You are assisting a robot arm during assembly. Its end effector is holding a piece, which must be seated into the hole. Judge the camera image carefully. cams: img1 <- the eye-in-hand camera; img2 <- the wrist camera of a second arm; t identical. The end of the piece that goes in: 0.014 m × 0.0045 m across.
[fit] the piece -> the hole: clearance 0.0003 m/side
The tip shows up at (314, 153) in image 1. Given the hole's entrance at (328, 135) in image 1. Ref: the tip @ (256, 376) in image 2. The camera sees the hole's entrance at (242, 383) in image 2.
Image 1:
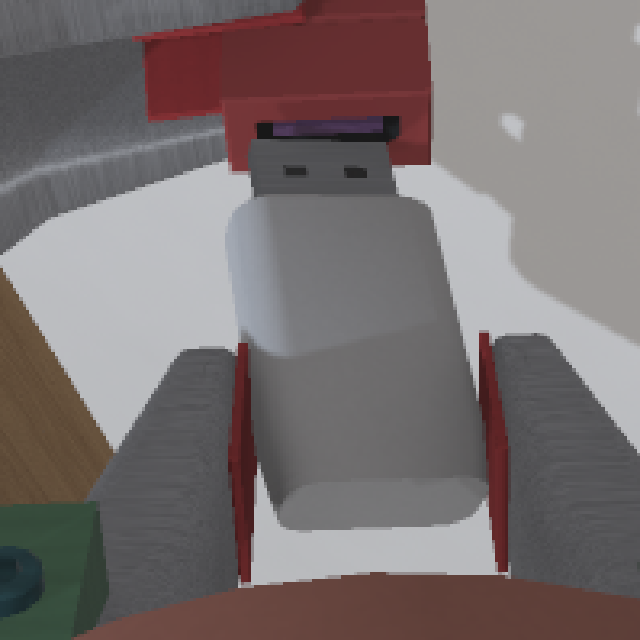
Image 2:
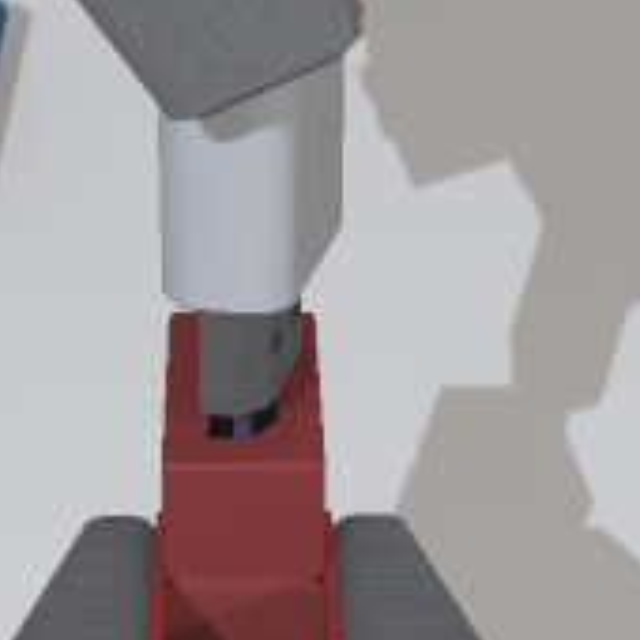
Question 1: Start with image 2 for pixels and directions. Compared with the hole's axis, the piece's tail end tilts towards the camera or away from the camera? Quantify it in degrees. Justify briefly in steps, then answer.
Tip at (256, 376)
20 mm back along its center line: (255, 114)
If it were straight, that would be at (254, 129)
The difference has a component of 16.8 px away from the camera
At about 6.39 px/mm, that's 16.8 / 6.39 = 2.6 mm
Its tail end leans asin(2.6 / 20) = 7° that way, so its tip points towards the camera
Answer: away, 7°
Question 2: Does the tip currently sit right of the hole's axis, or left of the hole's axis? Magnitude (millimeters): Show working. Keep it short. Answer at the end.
Tip at (256, 376), hole at (242, 383)
Gap along the axis ≈ 1.5 mm
Pushed straight in, it lands at (256, 394)
Its miss has a component of 13.5 px right
Scale that way ≈ 13.49 px/mm
Offset = 13.5 / 13.49 = 1.0 mm
Answer: right, 1.0 mm
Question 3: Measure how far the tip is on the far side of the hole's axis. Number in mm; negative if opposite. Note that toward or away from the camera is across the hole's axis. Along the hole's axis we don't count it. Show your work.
Image 2: tip at (256, 376), hole at (242, 383)
Image 1: tip at (314, 153), hole at (328, 135)
Let g be the gap along the axis, d the offset away from image 2's camera, and s the offset to the right in image 2
s ≈ 1.0 mm
In image 2 it looks 0.4 mm out along the axis: 0.84 g + 0.55 d = 0.4
In image 1 it looks -1.5 mm across the axis (right is positive): 1.0 d + 0.02 s = -1.5
Solving: g = 1.5 mm, d = -1.5 mm
Answer: -1.5
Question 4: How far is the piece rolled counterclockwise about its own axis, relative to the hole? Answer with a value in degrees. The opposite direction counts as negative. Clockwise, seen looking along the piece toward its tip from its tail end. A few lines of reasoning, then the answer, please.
Across its tip, its midline runs from (226, 373) to (285, 380)
Matched to the hole, that would run from (225, 377) to (286, 376)
So it's rolled about 15° clockwise
Answer: -15
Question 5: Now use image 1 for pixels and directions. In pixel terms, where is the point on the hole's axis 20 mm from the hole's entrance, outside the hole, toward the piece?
(333, 297)
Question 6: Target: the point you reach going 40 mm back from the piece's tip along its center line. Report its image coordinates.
(383, 504)
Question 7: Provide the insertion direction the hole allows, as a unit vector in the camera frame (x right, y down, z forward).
[-0.03, -0.79, 0.61]
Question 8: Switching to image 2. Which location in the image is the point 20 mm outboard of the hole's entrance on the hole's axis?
(240, 139)
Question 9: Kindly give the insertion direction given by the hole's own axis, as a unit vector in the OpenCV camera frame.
[0.02, 0.83, 0.55]
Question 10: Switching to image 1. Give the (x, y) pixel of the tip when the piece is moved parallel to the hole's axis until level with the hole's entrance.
(314, 142)
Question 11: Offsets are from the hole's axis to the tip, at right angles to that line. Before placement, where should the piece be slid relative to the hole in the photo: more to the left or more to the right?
It should be slid more to the right.
